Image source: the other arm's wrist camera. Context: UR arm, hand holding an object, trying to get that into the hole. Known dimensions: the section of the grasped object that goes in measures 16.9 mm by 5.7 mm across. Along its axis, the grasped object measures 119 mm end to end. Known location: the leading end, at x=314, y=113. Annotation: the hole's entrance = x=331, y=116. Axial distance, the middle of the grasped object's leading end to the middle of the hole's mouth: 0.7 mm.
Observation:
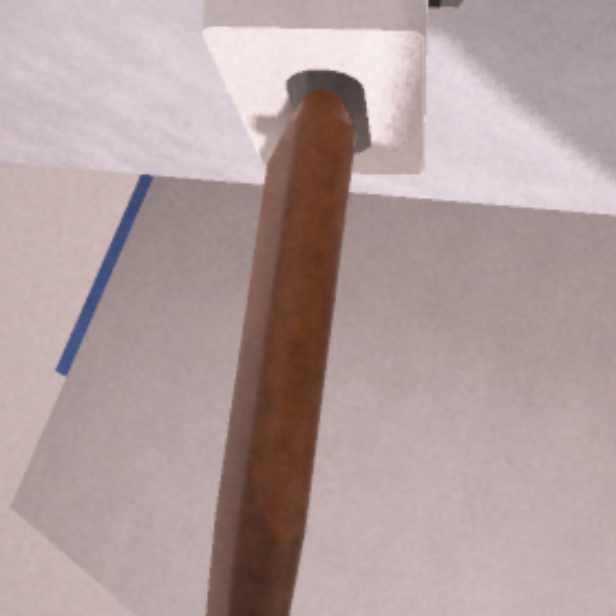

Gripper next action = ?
Swing the object's rear end 5° to the right, pivoting on its leading end. Twist it 23° anticlockwise, as seen from its rear end. Shift the object 1.7 mm to the right and 2.0 mm away from the viewer. Then slide it straight in.

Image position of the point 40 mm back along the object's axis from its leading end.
x=255, y=532

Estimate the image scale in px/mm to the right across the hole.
10.1

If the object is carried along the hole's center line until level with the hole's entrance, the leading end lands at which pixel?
x=314, y=106

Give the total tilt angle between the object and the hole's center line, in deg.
5°
